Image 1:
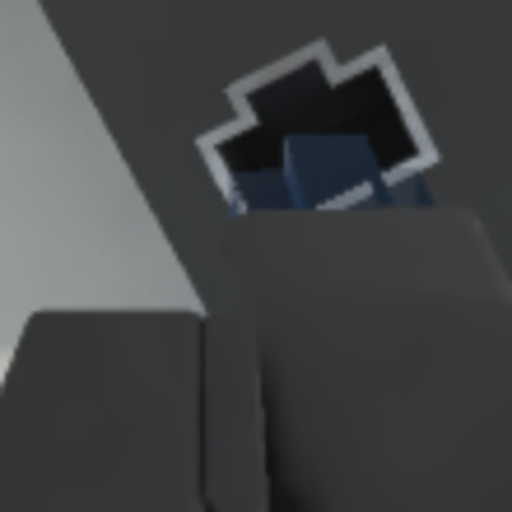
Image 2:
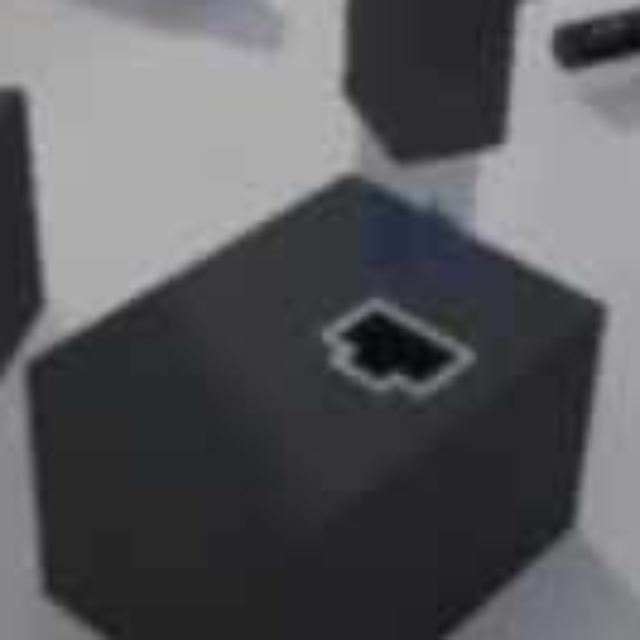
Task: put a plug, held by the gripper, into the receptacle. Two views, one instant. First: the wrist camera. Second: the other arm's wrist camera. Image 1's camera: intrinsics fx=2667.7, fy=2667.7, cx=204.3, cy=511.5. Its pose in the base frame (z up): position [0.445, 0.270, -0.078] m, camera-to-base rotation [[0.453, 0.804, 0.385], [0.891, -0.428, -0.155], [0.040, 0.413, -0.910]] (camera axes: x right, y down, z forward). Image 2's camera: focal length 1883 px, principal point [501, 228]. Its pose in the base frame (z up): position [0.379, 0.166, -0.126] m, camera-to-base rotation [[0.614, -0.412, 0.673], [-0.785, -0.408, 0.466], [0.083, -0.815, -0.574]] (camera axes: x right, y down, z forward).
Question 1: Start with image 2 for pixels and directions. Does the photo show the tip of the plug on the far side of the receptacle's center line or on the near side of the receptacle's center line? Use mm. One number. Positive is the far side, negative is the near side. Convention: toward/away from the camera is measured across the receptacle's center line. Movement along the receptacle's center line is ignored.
-0.3
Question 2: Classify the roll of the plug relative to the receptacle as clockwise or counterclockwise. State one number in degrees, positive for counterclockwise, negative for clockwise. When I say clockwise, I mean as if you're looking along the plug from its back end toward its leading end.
-27
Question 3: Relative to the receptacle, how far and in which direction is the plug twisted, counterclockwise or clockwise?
It's twisted 27° clockwise.
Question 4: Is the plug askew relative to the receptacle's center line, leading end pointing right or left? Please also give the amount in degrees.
0°
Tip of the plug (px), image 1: [322, 219]
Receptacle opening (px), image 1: [318, 150]
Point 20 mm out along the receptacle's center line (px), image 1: [344, 248]
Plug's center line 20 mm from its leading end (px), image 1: [360, 335]
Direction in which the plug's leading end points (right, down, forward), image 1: [-0.06, -0.42, 0.91]
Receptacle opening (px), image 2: [398, 346]
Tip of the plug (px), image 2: [414, 252]
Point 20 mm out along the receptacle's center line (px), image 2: [408, 184]
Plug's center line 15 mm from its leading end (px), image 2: [422, 121]
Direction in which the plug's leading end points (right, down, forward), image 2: [-0.08, 0.83, 0.55]
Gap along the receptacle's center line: 12.2 mm
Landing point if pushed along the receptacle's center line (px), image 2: [408, 348]
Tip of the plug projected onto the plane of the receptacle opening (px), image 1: [307, 162]
